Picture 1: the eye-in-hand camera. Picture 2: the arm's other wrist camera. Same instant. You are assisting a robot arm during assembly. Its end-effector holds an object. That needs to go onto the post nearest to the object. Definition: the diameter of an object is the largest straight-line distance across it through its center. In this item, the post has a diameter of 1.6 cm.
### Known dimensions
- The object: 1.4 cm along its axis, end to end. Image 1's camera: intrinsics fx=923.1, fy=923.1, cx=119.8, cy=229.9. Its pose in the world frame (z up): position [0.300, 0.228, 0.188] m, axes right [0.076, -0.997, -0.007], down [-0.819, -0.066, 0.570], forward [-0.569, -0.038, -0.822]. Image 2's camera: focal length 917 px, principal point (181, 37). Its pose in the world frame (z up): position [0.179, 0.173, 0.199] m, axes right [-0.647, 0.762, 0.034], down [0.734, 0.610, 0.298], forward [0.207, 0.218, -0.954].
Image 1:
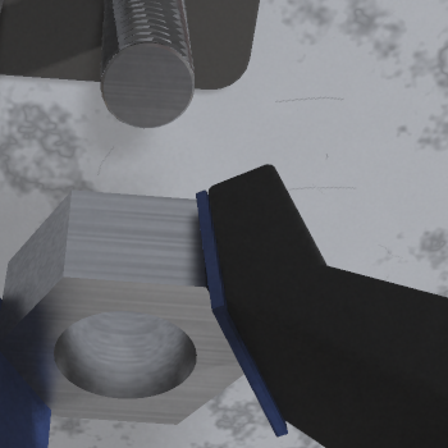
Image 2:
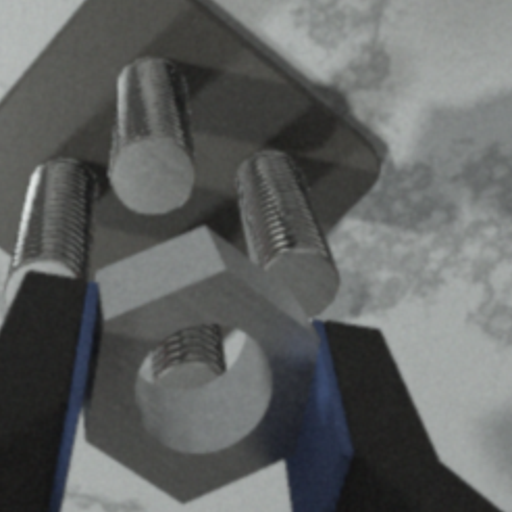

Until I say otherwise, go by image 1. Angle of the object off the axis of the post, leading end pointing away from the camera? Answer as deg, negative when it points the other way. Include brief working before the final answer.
Leading end at (128, 269)
10 mm back along its center line: (126, 332)
If it were straight, that would be at (128, 321)
The difference has a component of 11.6 px farther from the camera
At about 6.61 px/mm, that's 11.6 / 6.61 = 1.8 mm
Its rear end leans asin(1.8 / 10) = 10° that way, so its leading end points closer to the camera
Answer: -10

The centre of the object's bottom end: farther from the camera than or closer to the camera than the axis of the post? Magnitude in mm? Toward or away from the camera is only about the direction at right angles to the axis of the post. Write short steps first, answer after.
Image 1: leading end at (128, 269), post at (147, 88)
Image 2: leading end at (185, 332), post at (153, 176)
Let g be the gap along the axis, d the offset away from image 1's camera, and s the offset to the right in image 1
s ≈ -3.3 mm
In image 1 it looks 22.0 mm out along the axis: 0.44 g + 0.9 d + 0.02 s = 22.0
In image 2 it looks 20.1 mm out along the axis: 0.44 g - 0.74 d - 0.51 s = 20.1
Solving: g = 45.6 mm, d = 2.2 mm
Answer: 2.2 mm farther

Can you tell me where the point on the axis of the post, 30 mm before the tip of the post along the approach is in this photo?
(151, 185)

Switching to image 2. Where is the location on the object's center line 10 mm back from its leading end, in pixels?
(198, 373)

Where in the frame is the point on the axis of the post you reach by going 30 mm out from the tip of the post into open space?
(154, 267)

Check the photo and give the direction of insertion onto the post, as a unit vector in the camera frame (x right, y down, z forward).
[-0.03, -0.30, 0.95]

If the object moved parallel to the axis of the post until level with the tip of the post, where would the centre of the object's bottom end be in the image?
(175, 176)

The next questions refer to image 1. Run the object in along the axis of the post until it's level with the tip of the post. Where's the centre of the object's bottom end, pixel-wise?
(128, 100)

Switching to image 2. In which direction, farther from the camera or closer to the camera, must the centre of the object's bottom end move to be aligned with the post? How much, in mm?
0.1 mm closer
